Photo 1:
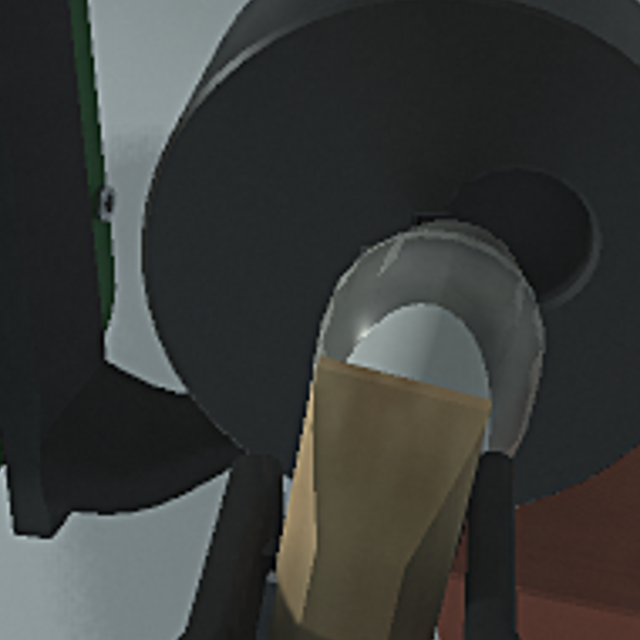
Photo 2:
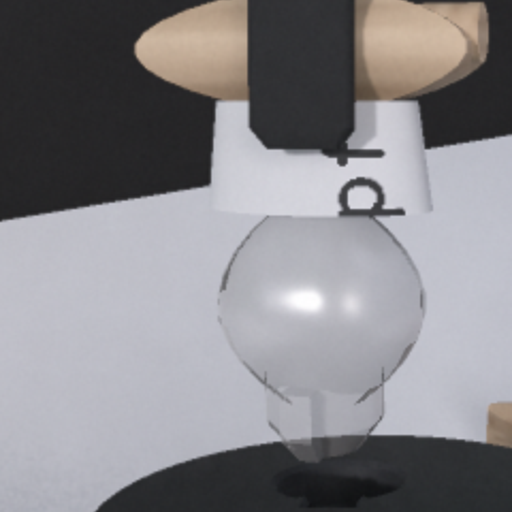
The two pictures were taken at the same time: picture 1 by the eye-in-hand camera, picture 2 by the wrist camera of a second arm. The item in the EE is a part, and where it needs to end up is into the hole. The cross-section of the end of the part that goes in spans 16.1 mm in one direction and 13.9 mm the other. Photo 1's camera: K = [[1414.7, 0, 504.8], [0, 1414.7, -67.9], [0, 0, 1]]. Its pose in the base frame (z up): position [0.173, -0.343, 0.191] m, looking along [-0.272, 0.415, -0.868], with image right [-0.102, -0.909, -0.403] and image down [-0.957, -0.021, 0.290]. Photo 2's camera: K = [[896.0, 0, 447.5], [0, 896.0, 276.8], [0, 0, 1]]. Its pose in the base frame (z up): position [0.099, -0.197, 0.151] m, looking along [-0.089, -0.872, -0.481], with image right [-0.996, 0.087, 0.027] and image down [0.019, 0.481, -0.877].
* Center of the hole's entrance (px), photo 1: (517, 242)
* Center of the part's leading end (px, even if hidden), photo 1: (457, 266)
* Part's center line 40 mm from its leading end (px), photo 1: (371, 551)
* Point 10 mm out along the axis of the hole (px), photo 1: (518, 294)
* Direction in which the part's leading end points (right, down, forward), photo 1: [0.12, -0.28, 0.95]
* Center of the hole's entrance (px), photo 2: (340, 478)
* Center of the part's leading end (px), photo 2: (326, 443)
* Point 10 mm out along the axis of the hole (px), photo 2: (339, 400)
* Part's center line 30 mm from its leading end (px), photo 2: (318, 191)
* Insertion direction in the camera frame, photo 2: [0.00, 1.00, 0.09]
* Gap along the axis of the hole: 6.2 mm
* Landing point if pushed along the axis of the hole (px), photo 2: (327, 493)
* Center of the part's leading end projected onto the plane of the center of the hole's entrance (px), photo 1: (459, 235)
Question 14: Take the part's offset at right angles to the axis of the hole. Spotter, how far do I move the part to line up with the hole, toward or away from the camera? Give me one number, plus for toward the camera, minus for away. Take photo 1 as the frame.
-0.6 mm
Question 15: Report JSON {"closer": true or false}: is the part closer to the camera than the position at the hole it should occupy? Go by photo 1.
{"closer": true}
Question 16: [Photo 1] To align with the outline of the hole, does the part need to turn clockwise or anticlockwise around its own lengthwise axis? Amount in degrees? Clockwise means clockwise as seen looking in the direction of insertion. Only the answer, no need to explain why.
Anticlockwise, 13°
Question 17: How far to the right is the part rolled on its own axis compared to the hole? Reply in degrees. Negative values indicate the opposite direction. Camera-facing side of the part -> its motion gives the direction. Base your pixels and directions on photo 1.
13
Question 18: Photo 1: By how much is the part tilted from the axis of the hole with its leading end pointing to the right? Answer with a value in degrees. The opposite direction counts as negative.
7
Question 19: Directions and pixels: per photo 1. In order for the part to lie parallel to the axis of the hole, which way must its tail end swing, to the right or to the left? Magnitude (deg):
Right, 7°
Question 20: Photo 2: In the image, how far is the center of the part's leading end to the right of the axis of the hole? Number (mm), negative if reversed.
-1.6
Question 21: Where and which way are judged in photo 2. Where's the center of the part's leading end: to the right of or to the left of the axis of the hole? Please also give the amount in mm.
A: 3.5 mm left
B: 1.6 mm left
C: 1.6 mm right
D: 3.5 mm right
B
